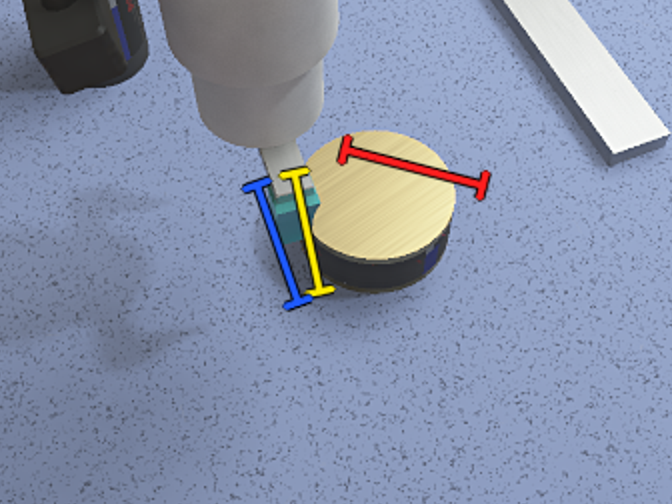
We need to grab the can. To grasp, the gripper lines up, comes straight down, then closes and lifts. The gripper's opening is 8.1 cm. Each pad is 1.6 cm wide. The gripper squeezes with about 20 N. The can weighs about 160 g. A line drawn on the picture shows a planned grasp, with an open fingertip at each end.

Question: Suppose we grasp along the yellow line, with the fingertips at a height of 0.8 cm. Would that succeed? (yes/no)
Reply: no
